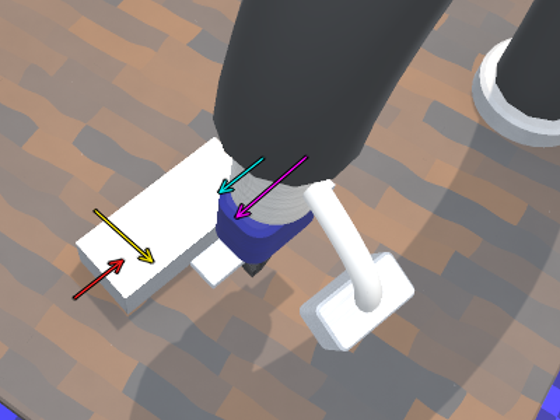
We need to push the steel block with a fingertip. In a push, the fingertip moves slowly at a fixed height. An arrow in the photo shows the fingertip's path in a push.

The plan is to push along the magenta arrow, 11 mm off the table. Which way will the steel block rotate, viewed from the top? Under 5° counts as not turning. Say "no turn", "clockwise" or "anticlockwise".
clockwise
